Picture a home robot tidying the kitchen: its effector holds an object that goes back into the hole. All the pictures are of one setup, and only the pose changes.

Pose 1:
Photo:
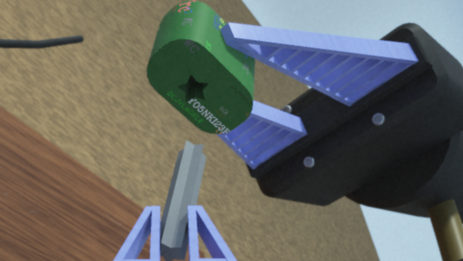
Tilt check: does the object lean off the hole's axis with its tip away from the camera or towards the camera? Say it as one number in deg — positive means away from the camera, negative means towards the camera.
-4.2
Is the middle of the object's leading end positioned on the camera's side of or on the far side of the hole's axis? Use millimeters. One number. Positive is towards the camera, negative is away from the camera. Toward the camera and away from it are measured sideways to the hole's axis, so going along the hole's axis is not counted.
-2.4
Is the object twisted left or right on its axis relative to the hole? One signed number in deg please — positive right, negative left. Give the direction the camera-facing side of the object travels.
-17.8
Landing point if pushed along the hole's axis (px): (201, 97)
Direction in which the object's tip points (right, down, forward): [0.18, -0.75, 0.63]

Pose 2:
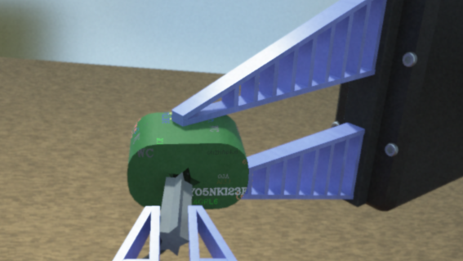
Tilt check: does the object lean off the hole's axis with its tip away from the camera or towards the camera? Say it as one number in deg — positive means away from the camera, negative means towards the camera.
6.9
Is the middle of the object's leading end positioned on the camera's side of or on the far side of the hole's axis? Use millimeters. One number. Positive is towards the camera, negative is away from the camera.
0.6
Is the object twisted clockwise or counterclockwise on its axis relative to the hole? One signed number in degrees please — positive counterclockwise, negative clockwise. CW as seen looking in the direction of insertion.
0.0
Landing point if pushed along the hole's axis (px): (177, 181)
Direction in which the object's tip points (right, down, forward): [0.05, -0.43, 0.90]

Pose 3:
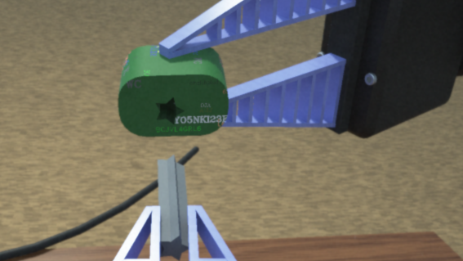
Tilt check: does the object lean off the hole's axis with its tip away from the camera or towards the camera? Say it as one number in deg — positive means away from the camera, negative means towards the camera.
0.6
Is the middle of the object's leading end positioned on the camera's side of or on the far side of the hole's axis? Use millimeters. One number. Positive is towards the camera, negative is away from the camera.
-1.9
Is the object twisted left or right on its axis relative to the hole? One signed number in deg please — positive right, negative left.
0.8
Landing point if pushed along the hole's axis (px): (169, 116)
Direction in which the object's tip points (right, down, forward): [-0.03, -0.61, 0.79]

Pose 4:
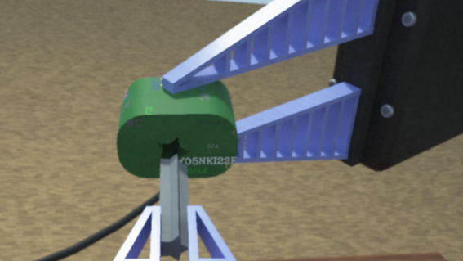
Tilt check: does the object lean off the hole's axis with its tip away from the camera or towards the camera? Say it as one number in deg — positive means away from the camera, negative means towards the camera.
0.0
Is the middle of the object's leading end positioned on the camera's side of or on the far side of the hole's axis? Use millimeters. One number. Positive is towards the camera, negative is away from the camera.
0.0
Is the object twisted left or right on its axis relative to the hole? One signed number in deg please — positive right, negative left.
0.0
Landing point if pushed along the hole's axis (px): (172, 152)
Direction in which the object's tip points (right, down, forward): [0.00, -0.62, 0.78]

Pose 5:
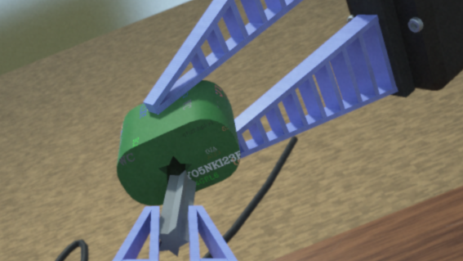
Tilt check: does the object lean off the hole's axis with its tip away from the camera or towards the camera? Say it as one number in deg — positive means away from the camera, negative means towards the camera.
11.7
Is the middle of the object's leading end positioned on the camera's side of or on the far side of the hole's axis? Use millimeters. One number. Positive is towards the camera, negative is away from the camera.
-3.3
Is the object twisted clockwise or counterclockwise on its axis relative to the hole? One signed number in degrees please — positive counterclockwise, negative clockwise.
-22.6
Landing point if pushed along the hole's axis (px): (181, 180)
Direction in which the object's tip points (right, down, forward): [0.09, -0.45, 0.89]
